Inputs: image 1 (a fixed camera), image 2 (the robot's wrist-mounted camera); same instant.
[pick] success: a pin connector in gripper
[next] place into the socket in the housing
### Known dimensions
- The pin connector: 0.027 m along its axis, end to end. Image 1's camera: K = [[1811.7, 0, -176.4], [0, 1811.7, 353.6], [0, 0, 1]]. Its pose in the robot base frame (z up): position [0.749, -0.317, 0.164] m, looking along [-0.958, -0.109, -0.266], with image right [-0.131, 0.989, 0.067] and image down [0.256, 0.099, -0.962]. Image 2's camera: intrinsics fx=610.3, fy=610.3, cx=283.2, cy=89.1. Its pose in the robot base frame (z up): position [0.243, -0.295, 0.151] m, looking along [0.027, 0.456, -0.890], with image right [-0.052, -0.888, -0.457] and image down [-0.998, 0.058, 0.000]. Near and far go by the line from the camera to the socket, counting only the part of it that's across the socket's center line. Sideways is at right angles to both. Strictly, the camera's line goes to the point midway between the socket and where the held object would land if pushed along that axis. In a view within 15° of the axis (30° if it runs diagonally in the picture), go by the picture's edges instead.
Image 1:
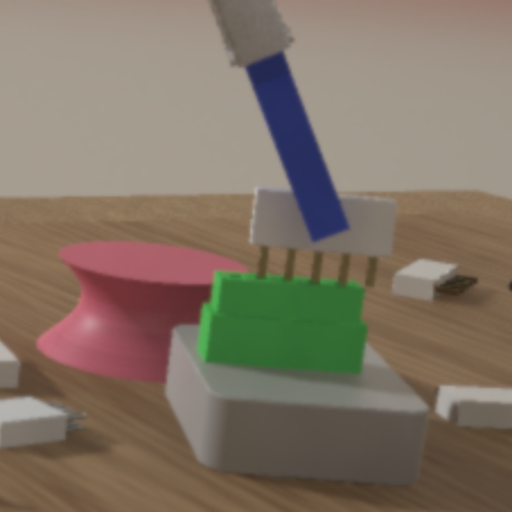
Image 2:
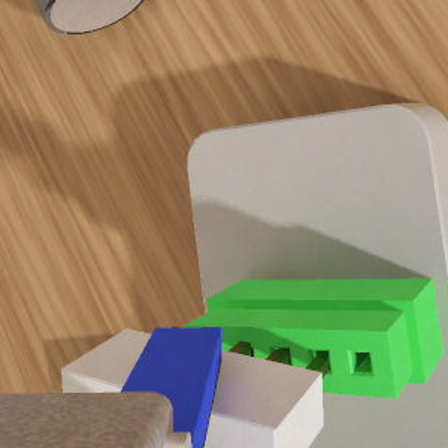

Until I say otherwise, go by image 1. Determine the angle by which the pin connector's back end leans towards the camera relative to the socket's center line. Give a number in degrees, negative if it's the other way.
-4
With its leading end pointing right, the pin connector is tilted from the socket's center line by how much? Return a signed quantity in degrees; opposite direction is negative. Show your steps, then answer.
Leading end at [315, 281]
10 mm back along its center line: [319, 249]
If it were straight, that would be at [319, 249]
The difference has a component of 0.6 px left
At about 3.42 px/mm, that's 0.6 / 3.42 = 0.2 mm
Its back end leans asin(0.2 / 10) = 1° that way, so its leading end points right
Answer: 1
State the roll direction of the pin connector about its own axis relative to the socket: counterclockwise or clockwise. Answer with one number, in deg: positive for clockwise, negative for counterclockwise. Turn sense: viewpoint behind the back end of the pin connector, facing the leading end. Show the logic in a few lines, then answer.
Across its leading end, its midline runs from [257, 276] to [373, 287]
Matched to the socket, that would run from [258, 277] to [372, 285]
So it's rolled about 9° clockwise
Answer: 9
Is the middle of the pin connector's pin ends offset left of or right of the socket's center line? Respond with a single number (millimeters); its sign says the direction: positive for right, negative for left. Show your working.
Leading end at [315, 281], socket at [289, 279]
Gap along the axis ≈ 0.4 mm
Pushed straight in, it lands at [314, 283]
Its miss has a component of 25.8 px right
Scale that way ≈ 3.39 px/mm
Offset = 25.8 / 3.39 = 7.6 mm
Answer: 7.6
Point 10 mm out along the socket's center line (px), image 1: [293, 247]
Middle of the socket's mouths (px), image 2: [281, 358]
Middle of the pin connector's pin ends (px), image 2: [245, 347]
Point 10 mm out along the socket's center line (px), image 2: [254, 381]
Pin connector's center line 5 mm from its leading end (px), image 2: [232, 359]
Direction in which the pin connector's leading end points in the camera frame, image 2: [0.45, -0.07, 0.89]
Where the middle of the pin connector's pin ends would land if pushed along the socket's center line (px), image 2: [246, 346]
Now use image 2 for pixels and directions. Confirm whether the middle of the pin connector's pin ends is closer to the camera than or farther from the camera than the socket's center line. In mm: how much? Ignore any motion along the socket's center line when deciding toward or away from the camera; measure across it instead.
5.2 mm farther
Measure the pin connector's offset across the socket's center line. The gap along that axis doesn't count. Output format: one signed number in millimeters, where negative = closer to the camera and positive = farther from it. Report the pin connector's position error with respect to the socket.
5.2
